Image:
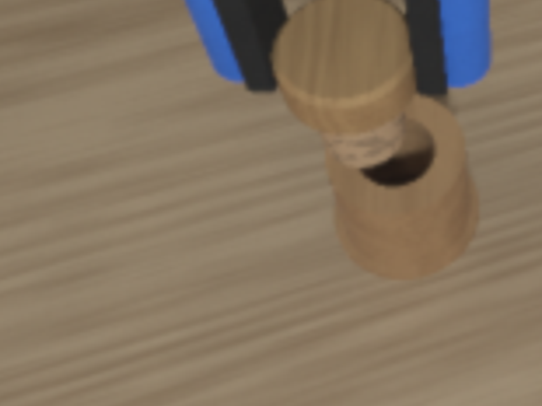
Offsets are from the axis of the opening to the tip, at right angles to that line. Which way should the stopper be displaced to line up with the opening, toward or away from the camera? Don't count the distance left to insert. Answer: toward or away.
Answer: away

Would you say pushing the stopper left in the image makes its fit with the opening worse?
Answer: Yes
